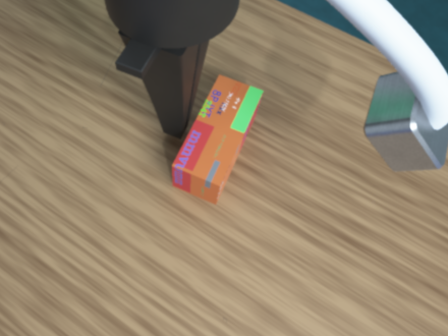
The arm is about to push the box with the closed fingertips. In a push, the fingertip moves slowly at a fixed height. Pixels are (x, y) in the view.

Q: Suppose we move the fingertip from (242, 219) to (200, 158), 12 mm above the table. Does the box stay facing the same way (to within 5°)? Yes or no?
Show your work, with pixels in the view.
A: In the view, it goes mostly up.
The center of mass is at (217, 139).
The push's line passes left of the center of mass.
Pushing up, left of the center of mass, turns it clockwise.
Answer: No
